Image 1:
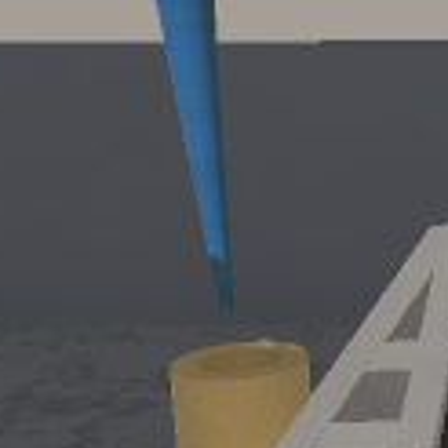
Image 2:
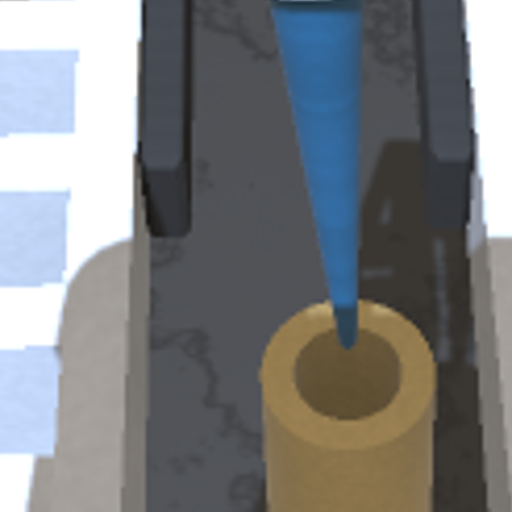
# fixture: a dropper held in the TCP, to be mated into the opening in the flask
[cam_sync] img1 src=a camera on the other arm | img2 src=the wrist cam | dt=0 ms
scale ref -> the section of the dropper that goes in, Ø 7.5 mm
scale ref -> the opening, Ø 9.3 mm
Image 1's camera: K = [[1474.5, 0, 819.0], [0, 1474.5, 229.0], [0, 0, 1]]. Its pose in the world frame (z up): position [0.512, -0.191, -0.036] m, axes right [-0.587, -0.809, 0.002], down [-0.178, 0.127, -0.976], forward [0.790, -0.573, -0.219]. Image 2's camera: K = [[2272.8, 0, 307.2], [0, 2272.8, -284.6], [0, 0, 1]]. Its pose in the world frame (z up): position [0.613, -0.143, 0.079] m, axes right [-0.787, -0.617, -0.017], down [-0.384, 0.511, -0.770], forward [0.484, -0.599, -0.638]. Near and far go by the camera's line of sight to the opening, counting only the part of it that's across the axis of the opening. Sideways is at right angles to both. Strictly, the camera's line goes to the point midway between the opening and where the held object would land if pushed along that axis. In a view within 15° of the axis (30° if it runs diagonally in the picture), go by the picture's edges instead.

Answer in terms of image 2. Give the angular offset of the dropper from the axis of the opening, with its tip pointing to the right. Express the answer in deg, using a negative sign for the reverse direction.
3
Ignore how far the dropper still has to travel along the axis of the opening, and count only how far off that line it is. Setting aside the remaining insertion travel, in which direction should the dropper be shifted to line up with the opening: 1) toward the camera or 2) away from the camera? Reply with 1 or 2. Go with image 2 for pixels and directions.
2
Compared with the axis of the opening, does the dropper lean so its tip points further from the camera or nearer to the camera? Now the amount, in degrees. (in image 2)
further, 1°
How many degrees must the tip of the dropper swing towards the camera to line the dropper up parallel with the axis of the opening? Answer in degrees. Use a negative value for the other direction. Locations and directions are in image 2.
1
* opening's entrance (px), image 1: (239, 360)
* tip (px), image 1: (227, 309)
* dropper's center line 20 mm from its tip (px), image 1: (203, 135)
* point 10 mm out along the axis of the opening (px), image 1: (232, 276)
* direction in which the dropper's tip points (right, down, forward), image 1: [0.05, 0.98, 0.21]
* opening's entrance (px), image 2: (348, 372)
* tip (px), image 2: (347, 340)
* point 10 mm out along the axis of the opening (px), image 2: (347, 301)
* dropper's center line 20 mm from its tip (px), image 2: (334, 189)
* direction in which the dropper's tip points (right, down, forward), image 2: [0.06, 0.76, 0.64]
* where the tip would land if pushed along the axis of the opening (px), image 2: (348, 385)
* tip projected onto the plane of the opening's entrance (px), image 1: (232, 363)
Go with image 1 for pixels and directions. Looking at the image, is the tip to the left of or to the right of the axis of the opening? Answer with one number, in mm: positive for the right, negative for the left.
-1
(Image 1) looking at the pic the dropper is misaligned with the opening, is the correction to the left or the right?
to the right
